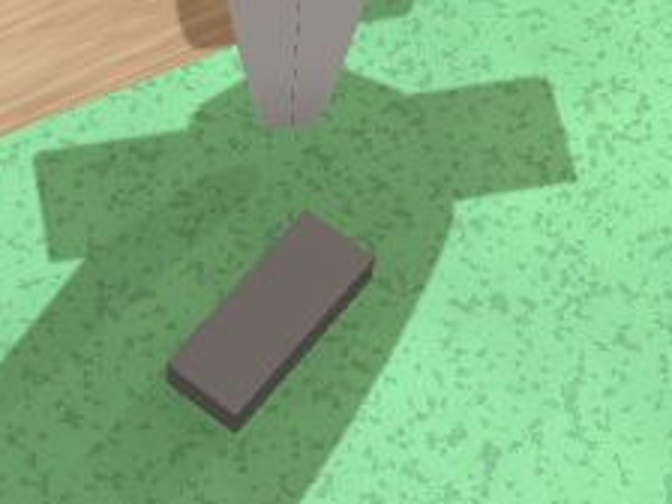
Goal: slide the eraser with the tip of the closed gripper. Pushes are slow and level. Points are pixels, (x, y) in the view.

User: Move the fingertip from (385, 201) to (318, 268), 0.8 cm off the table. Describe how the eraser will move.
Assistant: It slides along with almost no turn.
